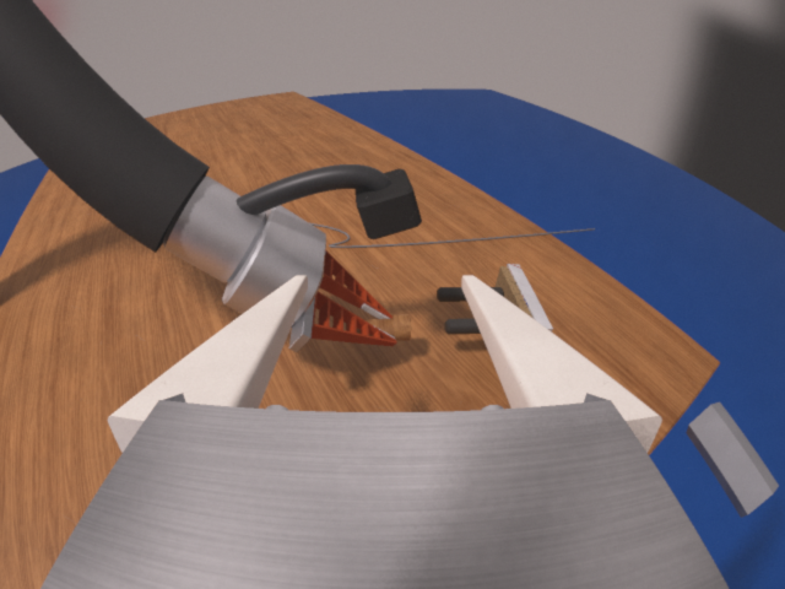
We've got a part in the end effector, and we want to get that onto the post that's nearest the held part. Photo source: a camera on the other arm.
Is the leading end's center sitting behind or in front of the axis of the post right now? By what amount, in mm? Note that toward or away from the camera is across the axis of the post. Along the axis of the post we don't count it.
Can't tell exactly from this view: probably between 12.0 mm in front and 5.0 mm behind. I'd look again from closer, or from another side.
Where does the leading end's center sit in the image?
(409, 327)
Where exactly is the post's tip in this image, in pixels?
(445, 326)
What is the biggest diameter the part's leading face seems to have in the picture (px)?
26 px
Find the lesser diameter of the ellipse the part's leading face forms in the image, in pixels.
4 px
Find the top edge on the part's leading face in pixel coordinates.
(409, 314)
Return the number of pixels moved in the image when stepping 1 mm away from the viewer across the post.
0.3
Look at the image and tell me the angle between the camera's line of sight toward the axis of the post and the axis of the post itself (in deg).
77°
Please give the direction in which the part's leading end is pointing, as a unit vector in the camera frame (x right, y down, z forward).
[1.00, 0.00, 0.08]
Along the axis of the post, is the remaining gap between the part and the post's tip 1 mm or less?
no
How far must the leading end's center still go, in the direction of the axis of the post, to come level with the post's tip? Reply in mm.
26.9 mm
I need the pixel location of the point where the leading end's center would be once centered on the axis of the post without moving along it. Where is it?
(409, 327)
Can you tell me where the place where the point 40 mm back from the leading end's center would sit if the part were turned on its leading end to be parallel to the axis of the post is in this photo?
(353, 327)
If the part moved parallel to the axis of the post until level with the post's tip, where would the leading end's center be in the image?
(445, 326)
